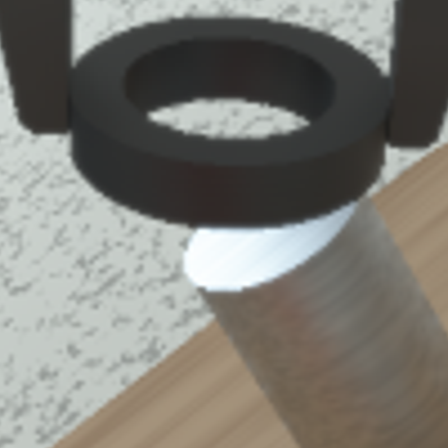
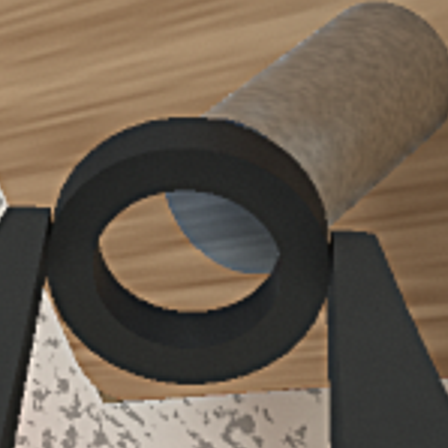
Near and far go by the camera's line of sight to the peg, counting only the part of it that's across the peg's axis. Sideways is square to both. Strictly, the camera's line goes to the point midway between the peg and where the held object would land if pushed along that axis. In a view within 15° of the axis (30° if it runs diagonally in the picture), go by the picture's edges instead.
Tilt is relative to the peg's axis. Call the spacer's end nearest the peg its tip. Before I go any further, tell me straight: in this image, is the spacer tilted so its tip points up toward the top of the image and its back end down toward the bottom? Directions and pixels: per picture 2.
Yes
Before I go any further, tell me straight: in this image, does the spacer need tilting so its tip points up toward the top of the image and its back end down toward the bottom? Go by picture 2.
No
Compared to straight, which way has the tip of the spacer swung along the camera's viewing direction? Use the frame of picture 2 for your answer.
Away from the camera
